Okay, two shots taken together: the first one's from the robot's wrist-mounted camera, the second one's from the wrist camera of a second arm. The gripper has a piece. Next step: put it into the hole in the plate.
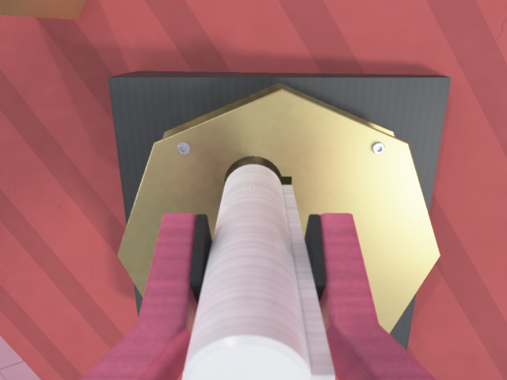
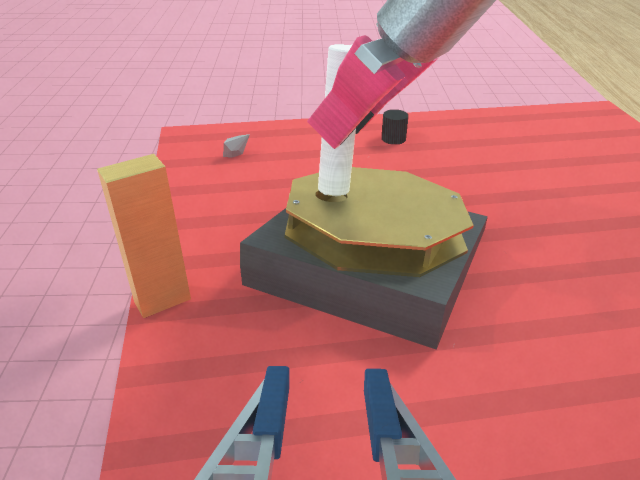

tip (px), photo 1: (253, 191)
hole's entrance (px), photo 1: (253, 184)
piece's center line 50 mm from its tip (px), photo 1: (250, 270)
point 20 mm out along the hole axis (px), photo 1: (252, 207)
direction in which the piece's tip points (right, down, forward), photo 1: [0.00, -0.36, 0.93]
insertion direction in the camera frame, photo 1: [0.00, -0.36, 0.93]
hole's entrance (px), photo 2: (331, 195)
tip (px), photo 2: (333, 190)
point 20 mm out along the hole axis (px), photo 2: (334, 164)
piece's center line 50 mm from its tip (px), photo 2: (340, 109)
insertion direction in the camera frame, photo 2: [-0.08, 0.87, 0.48]
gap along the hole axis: 4 mm
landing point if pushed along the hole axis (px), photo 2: (333, 195)
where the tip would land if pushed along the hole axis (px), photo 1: (253, 187)

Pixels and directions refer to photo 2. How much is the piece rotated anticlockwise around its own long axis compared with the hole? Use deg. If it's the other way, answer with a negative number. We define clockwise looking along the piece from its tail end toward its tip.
0

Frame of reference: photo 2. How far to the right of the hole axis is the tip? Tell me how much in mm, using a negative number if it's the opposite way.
1

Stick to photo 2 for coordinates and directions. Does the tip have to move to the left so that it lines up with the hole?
yes

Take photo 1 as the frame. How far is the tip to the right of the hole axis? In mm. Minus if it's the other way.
0
